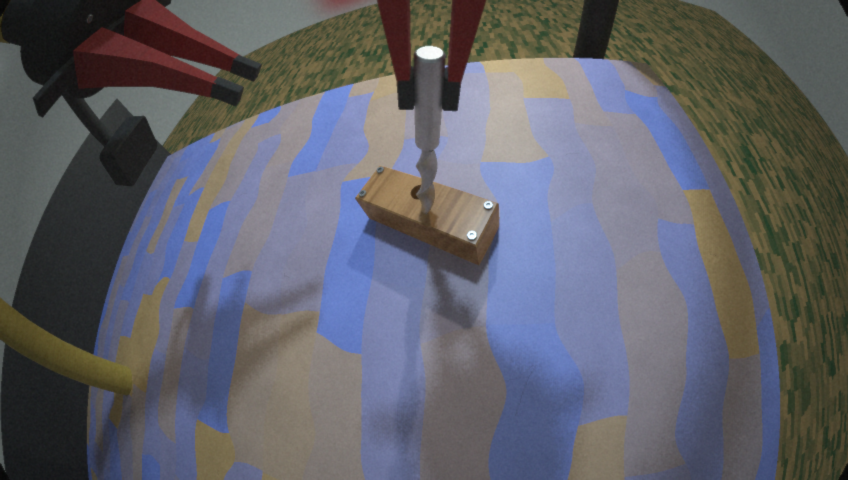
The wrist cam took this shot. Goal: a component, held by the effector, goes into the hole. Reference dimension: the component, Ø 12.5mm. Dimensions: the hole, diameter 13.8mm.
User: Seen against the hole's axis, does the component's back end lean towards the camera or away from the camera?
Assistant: Towards
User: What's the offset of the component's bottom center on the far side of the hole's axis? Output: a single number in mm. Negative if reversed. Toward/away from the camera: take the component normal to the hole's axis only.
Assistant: -16
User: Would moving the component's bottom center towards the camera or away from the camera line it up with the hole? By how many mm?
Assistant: Away, 16 mm
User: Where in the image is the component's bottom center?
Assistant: [425, 206]
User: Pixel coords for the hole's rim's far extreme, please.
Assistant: [416, 185]
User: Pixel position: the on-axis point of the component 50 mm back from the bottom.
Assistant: [426, 163]
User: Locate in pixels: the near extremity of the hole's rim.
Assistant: [422, 198]
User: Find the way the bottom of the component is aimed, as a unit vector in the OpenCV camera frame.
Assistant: [-0.01, 0.40, 0.92]
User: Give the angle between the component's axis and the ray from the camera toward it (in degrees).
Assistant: 30 degrees
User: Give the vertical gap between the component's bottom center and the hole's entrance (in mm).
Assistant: 1 mm
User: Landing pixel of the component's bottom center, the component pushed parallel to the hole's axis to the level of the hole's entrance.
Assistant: [425, 207]
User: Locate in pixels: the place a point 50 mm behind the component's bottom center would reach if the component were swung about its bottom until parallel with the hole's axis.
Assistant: [406, 158]
